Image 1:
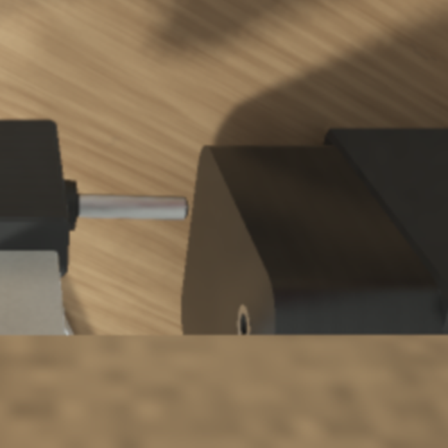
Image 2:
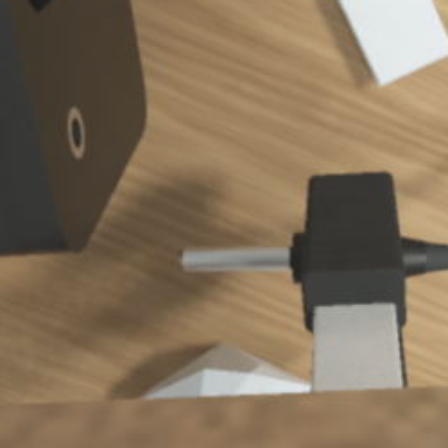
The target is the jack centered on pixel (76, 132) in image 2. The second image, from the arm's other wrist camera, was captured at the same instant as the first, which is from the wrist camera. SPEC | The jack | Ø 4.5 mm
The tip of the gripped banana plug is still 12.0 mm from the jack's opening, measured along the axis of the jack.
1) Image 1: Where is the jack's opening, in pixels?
(243, 326)

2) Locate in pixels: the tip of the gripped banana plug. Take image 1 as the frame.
(186, 208)

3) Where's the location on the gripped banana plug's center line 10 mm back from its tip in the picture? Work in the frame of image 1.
(124, 206)

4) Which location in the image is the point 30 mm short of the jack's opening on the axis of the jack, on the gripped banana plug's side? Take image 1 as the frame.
(69, 326)

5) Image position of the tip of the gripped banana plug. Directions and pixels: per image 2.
(181, 258)

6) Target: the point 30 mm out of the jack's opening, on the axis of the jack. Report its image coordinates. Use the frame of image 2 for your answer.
(280, 122)

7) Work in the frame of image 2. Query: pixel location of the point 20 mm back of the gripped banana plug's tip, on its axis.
(306, 258)

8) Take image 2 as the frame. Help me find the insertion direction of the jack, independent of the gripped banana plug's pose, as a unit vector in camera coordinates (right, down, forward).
[-1.00, 0.05, 0.03]

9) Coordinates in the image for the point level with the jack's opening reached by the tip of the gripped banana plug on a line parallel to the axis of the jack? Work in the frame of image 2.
(107, 262)

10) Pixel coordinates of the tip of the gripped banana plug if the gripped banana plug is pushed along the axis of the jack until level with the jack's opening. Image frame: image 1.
(261, 208)

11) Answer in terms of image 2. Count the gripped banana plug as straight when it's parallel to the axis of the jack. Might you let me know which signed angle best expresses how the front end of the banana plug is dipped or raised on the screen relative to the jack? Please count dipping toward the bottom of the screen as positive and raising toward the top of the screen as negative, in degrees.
-2°

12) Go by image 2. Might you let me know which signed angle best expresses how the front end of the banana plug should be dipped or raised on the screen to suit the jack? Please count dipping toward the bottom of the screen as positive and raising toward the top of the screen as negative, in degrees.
+2°

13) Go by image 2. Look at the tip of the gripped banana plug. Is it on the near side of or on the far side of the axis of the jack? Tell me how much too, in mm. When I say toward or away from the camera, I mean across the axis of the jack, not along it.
far side, 10.8 mm

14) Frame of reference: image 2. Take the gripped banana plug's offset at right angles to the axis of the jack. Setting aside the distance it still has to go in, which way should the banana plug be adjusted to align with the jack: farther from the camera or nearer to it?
Nearer
